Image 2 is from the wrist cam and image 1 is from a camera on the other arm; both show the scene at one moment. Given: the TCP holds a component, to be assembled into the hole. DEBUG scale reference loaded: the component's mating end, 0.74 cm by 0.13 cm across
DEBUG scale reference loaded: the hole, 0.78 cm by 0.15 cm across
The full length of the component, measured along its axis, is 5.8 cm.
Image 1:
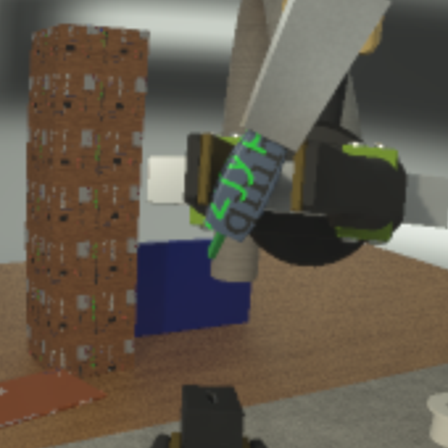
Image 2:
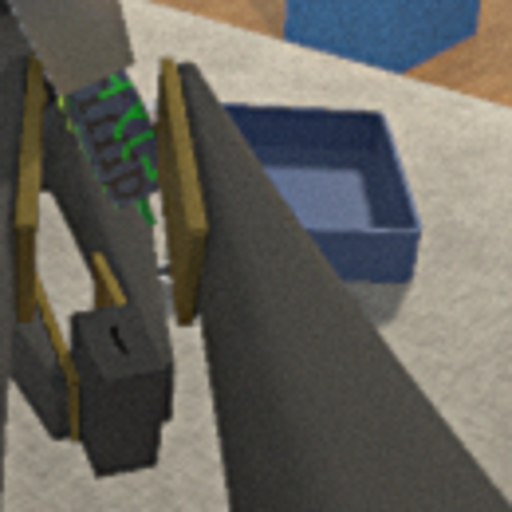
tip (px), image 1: (211, 255)
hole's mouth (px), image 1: (211, 397)
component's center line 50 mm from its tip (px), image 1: (324, 22)
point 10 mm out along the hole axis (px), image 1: (214, 347)
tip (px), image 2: (146, 214)
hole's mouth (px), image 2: (118, 340)
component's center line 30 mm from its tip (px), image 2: (75, 33)
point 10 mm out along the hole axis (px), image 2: (121, 293)
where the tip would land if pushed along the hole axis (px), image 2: (134, 353)
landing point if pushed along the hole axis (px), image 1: (203, 391)

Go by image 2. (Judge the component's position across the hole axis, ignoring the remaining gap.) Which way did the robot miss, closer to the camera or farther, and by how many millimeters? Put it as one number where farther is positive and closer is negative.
-3 mm

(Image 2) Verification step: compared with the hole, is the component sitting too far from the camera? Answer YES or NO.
NO

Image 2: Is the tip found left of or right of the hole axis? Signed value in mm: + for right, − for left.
3

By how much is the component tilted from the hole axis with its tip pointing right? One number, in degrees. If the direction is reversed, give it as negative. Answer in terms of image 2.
22

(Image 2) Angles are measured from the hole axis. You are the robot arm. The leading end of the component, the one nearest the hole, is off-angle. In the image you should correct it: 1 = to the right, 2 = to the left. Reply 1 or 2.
2

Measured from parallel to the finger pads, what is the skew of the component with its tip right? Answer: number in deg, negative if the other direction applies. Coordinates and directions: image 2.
22

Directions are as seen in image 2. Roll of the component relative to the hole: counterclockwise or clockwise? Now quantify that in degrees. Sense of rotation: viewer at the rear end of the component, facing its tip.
Unclear from this view: somewhere between 5° clockwise and 25° counterclockwise. A closer look or another angle would help.

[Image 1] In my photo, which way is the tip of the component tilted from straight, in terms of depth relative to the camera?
Away from the camera

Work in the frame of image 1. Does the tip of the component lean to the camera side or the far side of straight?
It leans to the far side, by 6°.
